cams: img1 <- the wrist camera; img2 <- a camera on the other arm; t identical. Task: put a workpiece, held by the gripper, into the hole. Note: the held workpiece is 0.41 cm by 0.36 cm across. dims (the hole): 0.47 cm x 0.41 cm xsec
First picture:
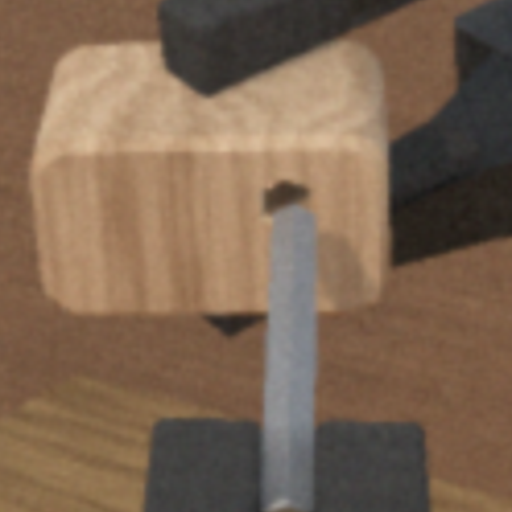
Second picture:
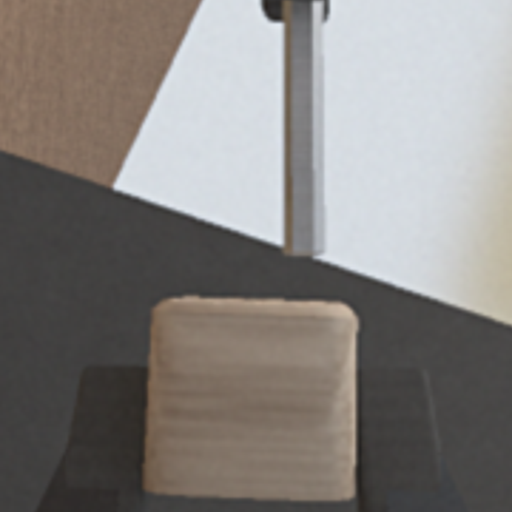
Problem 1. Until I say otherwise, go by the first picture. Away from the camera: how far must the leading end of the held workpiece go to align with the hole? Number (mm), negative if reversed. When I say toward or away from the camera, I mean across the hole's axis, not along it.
2
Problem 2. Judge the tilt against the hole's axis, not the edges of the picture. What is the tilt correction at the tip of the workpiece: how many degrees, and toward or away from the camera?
1.6° away from the camera
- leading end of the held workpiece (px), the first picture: [294, 222]
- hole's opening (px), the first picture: [288, 205]
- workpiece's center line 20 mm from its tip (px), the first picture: [289, 397]
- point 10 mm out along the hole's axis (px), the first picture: [286, 281]
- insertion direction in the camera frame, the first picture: [0.02, -0.43, 0.90]
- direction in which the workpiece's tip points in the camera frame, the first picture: [0.02, -0.45, 0.89]
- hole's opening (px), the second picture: [285, 303]
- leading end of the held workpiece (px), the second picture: [304, 255]
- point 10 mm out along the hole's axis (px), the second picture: [288, 196]
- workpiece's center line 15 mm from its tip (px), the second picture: [303, 99]
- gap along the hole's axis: 5 mm
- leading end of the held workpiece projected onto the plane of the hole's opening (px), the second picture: [302, 304]
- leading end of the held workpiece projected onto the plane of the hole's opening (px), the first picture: [294, 189]
